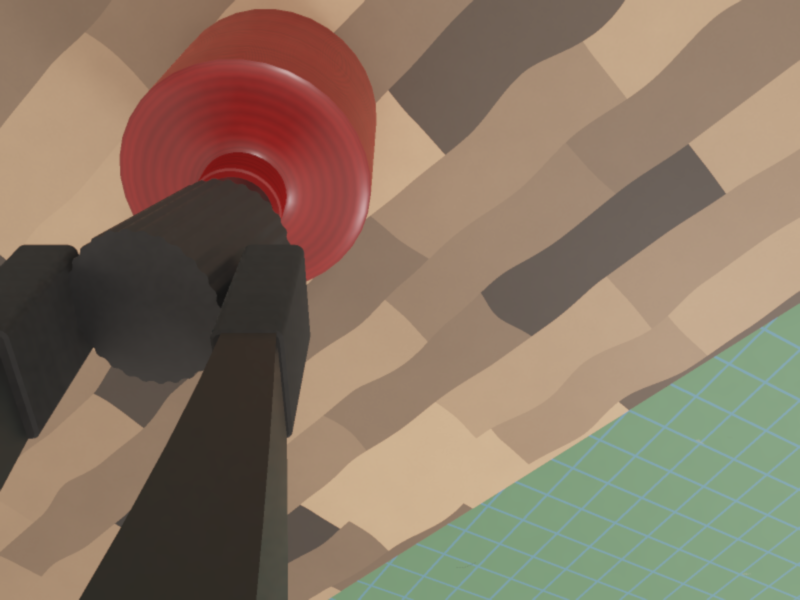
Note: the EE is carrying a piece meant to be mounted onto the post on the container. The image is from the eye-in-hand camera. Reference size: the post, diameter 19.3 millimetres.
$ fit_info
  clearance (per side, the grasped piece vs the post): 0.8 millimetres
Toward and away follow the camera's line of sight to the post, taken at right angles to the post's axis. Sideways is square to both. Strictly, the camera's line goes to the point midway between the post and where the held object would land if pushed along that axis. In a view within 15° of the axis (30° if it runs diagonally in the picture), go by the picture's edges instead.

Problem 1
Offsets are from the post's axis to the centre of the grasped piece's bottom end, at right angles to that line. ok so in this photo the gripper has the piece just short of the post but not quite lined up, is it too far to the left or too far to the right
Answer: too far to the right

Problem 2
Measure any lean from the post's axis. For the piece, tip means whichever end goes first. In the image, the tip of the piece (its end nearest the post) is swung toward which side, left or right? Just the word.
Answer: right

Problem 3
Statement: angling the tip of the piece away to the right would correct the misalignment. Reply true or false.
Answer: false

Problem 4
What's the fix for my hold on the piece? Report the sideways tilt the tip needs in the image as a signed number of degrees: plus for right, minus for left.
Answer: -15°

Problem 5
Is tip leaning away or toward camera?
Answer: away

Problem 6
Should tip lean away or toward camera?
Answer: toward

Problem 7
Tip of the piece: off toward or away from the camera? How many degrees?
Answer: Away, 3°
